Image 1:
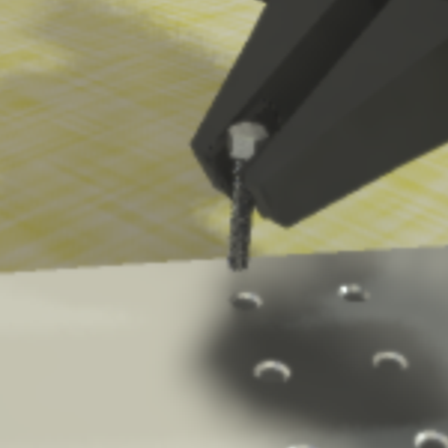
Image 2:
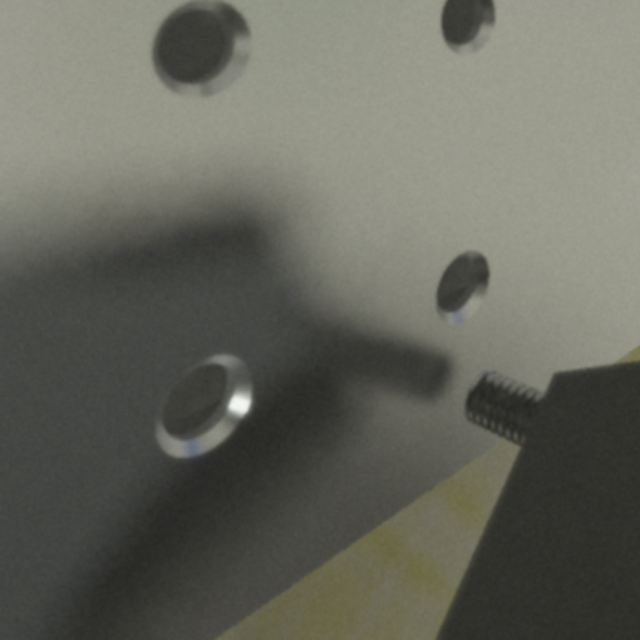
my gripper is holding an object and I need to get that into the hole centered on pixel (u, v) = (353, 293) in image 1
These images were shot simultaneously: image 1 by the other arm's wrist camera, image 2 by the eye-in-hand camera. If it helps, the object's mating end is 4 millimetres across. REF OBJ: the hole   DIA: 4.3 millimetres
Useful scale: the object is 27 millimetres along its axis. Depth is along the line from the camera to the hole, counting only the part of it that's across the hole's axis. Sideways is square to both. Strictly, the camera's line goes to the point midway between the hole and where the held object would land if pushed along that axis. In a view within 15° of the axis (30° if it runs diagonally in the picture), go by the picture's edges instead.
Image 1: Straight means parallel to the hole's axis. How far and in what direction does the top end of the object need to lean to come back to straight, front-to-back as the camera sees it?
2° away from the camera
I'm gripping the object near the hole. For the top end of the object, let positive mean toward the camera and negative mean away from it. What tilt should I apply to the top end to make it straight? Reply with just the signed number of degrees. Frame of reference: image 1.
-2
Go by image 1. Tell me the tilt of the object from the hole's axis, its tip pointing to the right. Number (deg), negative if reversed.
-1
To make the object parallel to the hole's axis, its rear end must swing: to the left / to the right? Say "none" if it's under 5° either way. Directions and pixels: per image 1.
none
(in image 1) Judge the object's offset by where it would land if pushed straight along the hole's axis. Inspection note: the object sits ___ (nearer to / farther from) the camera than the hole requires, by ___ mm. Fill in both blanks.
Farther from, 2 mm
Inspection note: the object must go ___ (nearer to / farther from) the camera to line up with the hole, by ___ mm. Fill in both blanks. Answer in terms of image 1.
Nearer to, 2 mm
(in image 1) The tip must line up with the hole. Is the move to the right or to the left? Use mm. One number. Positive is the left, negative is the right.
-21
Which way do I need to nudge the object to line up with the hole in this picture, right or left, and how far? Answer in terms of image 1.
Right, 21 mm
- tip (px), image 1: (237,266)
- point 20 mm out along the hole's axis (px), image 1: (366,195)
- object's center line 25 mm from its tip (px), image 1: (248,142)
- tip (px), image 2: (481,395)
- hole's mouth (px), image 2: (206,405)
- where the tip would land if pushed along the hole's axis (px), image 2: (460,385)
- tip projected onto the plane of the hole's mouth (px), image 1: (236,277)
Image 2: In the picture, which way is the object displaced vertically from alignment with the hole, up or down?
Up
